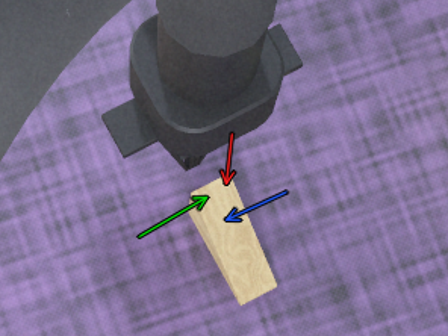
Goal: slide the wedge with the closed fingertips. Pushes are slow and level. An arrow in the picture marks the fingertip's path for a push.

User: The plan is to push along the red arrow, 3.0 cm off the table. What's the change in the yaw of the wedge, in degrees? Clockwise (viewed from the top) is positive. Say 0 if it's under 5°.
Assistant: 0
